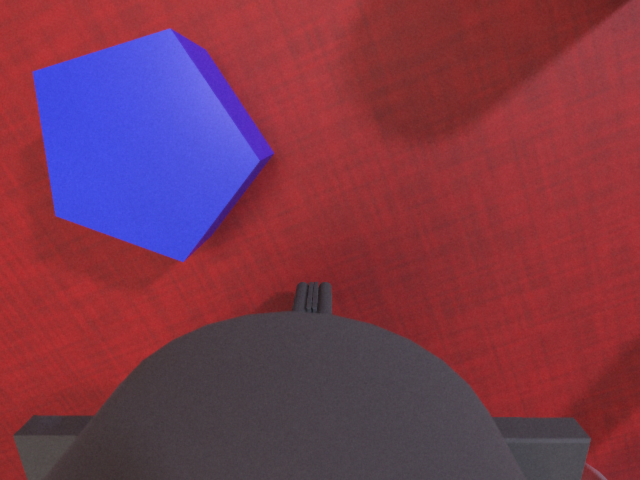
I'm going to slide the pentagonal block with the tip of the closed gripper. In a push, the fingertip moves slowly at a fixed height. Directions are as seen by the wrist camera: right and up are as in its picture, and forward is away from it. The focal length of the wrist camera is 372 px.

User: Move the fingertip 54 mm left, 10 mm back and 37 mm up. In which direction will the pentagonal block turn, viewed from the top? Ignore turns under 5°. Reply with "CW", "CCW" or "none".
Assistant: CW

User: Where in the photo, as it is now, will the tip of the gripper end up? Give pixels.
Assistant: [169, 201]

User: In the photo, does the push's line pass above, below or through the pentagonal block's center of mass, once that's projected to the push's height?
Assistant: Below it

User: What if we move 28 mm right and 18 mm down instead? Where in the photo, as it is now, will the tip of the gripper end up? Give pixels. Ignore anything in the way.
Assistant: [383, 342]

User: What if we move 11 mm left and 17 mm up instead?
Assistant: [286, 254]

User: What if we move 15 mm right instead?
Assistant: [351, 297]

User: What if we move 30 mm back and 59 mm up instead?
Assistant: [312, 125]

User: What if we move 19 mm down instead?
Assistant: [314, 345]
